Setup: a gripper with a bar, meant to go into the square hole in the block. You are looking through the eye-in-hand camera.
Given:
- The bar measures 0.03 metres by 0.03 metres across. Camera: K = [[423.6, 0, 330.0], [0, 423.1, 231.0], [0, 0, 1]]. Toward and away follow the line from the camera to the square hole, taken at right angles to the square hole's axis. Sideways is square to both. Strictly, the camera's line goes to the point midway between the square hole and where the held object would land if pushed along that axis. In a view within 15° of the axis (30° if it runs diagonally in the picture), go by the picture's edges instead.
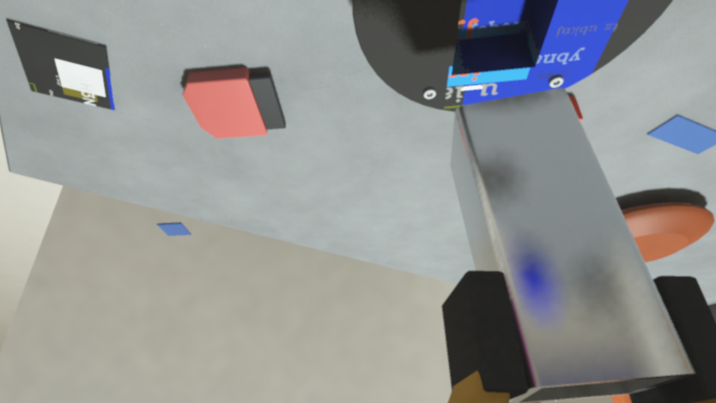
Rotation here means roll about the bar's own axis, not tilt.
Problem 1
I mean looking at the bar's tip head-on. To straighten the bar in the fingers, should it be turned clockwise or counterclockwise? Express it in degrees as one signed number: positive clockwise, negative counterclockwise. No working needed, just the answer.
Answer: -13
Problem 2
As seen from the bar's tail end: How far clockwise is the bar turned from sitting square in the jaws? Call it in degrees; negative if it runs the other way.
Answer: -13
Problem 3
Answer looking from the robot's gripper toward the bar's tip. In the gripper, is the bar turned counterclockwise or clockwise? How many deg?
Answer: 13° counterclockwise
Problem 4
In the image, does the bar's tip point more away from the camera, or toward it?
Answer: Away
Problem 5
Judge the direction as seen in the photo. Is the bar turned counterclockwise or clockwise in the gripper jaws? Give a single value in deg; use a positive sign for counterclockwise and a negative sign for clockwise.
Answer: 13
